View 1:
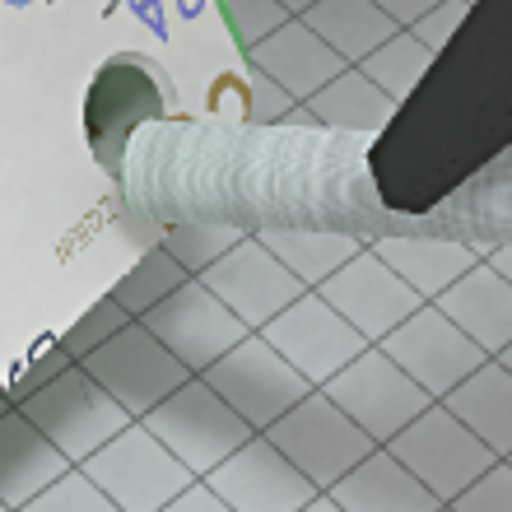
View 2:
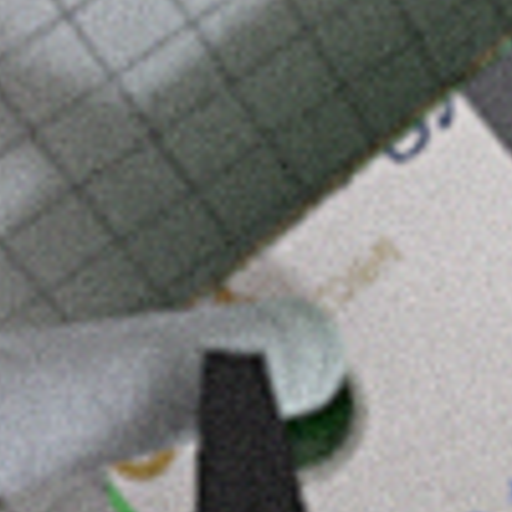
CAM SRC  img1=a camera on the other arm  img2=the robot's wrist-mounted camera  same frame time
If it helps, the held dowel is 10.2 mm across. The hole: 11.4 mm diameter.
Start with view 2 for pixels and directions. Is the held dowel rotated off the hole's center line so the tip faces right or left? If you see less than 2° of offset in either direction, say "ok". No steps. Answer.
right
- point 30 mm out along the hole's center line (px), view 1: [358, 104]
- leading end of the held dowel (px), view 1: [136, 169]
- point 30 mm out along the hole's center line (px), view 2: [266, 476]
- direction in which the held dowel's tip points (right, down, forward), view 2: [0.36, 0.07, 0.93]
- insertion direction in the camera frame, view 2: [0.04, 0.03, 1.00]
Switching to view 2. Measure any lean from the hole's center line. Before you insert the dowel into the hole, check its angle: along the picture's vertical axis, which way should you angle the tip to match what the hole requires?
Up
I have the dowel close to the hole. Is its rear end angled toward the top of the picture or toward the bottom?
Top
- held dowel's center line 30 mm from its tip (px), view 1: [418, 185]
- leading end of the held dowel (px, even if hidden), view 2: [296, 353]
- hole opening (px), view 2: [292, 410]
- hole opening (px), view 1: [133, 118]
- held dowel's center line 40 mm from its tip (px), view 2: [79, 398]
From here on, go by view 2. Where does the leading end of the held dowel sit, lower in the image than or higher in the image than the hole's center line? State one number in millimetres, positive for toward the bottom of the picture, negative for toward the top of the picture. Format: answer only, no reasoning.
-5
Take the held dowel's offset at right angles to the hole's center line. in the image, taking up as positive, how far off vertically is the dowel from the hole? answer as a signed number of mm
+5 mm
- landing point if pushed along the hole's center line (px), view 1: [126, 170]
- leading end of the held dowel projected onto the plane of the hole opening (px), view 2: [297, 351]
